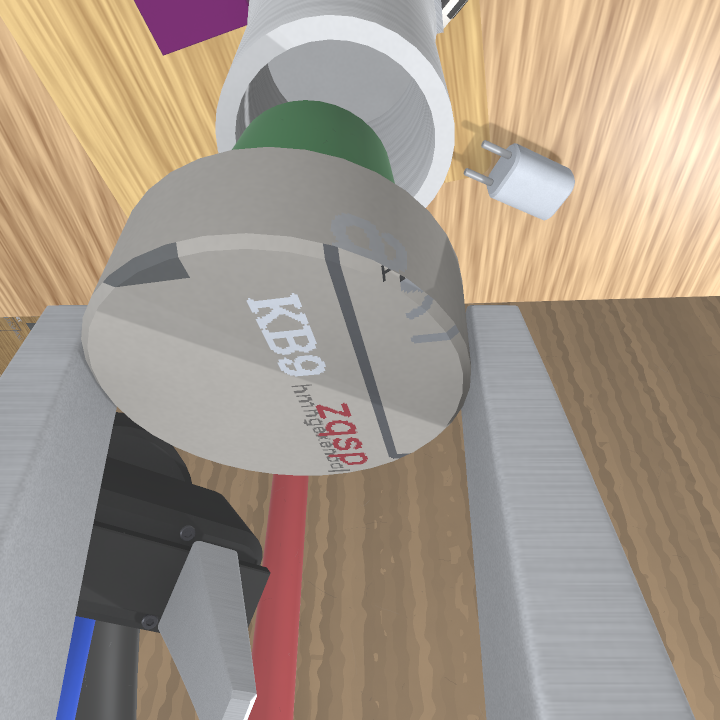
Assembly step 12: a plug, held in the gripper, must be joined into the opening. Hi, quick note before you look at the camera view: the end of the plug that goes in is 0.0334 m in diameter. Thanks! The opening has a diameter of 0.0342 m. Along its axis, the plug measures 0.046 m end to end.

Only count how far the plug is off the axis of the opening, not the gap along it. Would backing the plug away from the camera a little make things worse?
Yes
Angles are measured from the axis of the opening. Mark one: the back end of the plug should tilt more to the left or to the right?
right
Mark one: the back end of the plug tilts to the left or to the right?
left
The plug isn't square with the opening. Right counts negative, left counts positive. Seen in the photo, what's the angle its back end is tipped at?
2°
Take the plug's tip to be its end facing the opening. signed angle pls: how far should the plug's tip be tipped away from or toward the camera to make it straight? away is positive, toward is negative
+4°
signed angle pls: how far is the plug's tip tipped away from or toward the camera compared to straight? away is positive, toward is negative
-4°
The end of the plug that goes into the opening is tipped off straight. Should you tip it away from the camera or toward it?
away
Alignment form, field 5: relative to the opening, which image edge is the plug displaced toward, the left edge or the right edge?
Left edge
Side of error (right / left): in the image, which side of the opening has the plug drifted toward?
Left
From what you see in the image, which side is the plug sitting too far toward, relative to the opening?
The left
